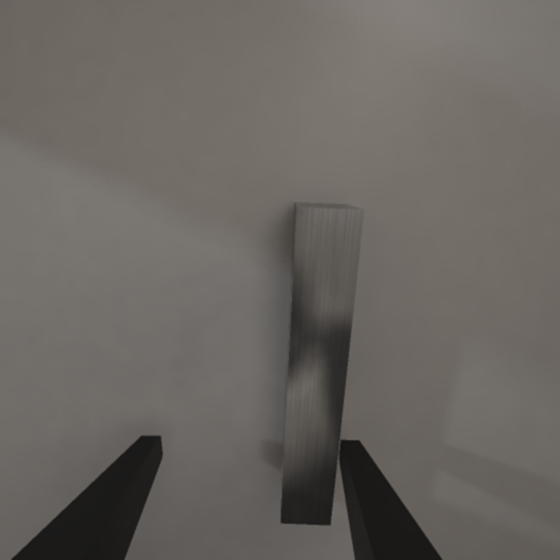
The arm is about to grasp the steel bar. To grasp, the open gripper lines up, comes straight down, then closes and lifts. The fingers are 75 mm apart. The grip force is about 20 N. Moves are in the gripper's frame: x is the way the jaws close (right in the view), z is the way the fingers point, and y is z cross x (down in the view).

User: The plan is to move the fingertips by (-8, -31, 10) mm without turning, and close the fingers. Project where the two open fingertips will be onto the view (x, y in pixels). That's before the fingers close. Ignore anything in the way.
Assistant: (144, 366) and (320, 370)

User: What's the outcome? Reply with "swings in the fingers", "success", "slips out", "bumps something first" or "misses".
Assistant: bumps something first

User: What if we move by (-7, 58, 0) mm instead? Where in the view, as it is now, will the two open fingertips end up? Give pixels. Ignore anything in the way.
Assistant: (157, 546) and (316, 550)

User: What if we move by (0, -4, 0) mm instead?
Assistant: (161, 437) and (340, 441)

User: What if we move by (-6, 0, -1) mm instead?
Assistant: (147, 445) and (325, 449)
